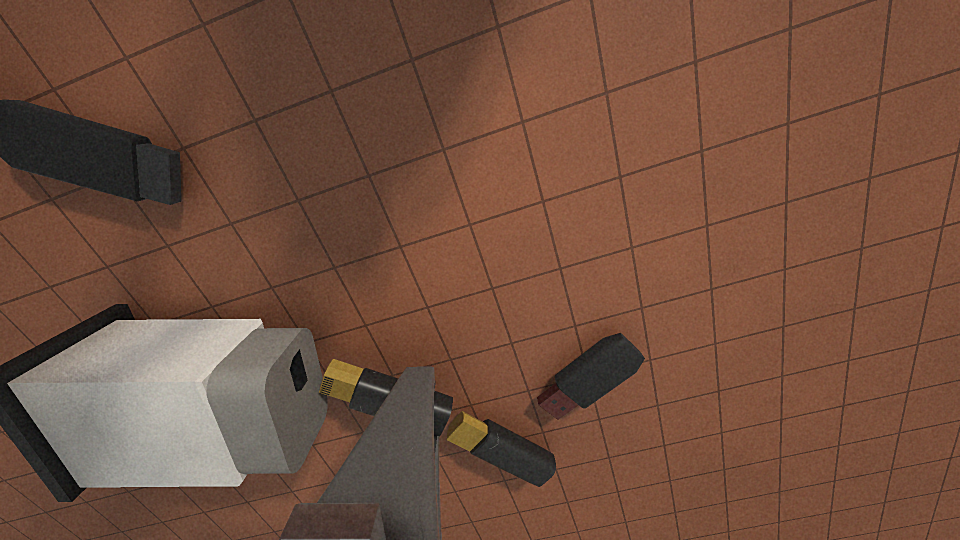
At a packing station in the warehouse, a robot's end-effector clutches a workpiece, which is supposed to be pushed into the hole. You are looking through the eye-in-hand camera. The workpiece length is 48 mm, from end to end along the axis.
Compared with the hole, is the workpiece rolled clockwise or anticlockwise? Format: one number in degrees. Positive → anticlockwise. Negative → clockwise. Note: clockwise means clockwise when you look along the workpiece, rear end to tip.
1

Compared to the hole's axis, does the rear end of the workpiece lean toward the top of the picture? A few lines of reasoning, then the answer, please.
Tip at (325, 377)
30 mm back along its center line: (401, 402)
If it were straight, that would be at (405, 376)
The difference has a component of 26.4 px toward the bottom of the picture
At about 2.79 px/mm, that's 26.4 / 2.79 = 9.5 mm
Its rear end leans asin(9.5 / 30) = 18° that way, so its tip points toward the top of the picture
Answer: No

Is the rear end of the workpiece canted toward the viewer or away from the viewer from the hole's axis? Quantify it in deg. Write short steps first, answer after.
If it were straight, the workpiece would be seen about 67° from end-on
It's seen about 82° from end-on
Its rear end leans 82 - 67 = 15° away from the viewer, so its tip points toward the viewer
Answer: Away, 15 degrees

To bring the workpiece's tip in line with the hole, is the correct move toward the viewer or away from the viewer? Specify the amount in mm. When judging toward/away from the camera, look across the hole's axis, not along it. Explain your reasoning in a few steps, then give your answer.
Tip at (325, 377), hole at (298, 372)
Gap along the axis ≈ 2.5 mm
Pushed straight in, it lands at (318, 377)
Its miss has a component of 20.4 px away from the viewer
Scale that way ≈ 1.32 px/mm
Offset = 20.4 / 1.32 = 15.5 mm
Answer: Toward, 15.5 mm

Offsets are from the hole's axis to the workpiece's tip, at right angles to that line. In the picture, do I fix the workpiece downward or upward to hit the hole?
Fix it upward in the picture.

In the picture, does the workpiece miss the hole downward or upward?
It misses downward in the picture.
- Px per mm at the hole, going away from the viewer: 1.5
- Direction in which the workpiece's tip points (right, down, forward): [-0.92, -0.36, -0.13]
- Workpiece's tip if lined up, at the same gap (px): (306, 372)
